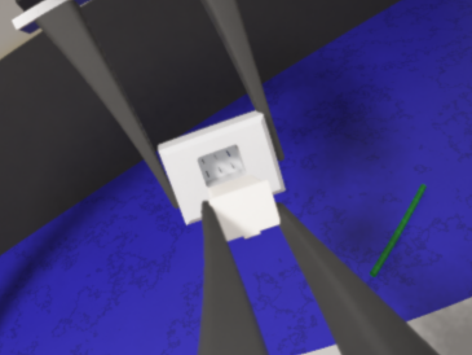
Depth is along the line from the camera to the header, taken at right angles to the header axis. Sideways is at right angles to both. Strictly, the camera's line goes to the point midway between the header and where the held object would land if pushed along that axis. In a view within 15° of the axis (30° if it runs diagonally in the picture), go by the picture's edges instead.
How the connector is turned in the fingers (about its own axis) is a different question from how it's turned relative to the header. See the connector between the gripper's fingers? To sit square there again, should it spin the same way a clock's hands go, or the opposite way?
It should spin the same way as a clock's hands, by 21°.

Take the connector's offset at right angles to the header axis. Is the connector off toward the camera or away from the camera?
away from the camera

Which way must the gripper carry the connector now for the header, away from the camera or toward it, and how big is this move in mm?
Toward the camera, 7 mm.

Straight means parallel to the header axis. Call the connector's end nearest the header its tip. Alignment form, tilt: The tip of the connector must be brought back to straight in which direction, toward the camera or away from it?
The tip must be brought back 9° toward the camera.

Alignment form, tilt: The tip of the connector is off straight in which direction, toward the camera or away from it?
The tip is off straight by 9° away from the camera.

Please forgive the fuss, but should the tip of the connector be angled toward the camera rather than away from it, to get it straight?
Yes
